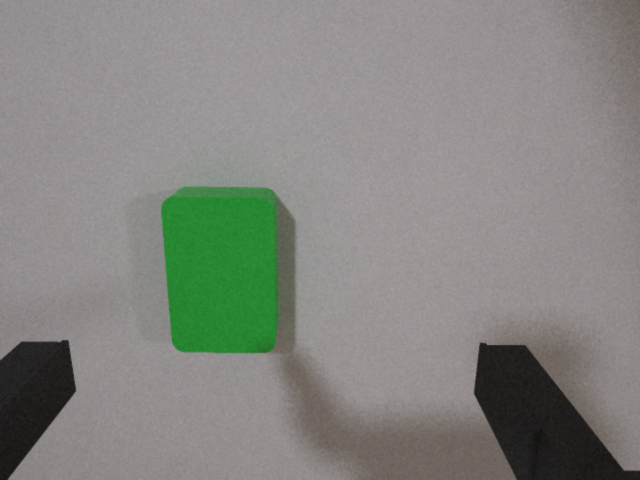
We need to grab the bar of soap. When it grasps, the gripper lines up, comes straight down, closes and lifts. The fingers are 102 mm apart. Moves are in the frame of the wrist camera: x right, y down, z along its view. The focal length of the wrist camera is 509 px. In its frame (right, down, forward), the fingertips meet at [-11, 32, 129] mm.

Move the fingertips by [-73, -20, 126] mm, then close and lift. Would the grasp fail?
Yes.
